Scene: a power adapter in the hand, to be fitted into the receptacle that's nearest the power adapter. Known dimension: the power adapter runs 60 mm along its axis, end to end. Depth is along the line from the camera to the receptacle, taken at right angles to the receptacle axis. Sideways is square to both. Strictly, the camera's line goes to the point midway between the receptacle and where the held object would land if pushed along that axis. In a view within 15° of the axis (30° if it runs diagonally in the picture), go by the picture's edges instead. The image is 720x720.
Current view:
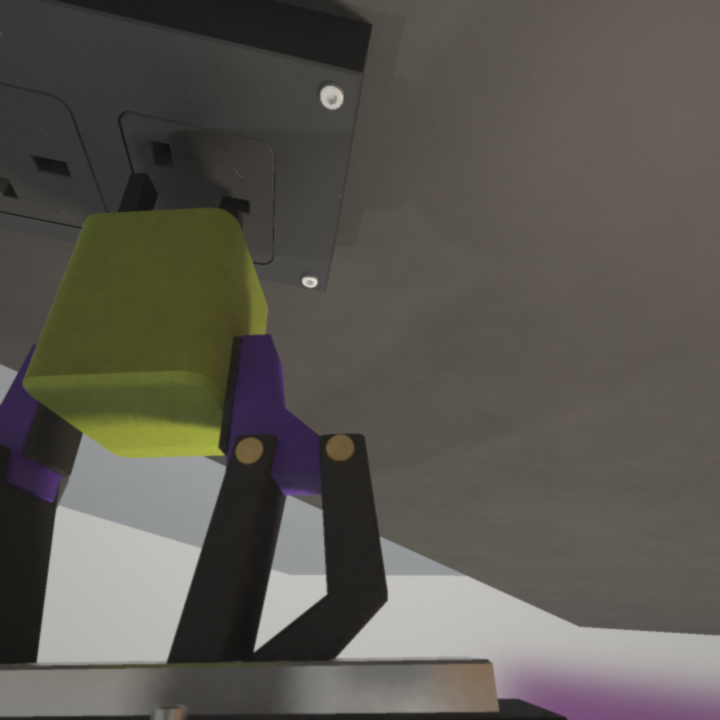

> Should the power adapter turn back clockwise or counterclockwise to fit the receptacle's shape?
clockwise

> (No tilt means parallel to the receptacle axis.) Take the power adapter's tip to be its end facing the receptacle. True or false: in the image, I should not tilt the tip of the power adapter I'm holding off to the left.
True

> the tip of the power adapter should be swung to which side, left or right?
right

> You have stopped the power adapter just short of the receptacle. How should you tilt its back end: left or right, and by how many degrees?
Left, 7°
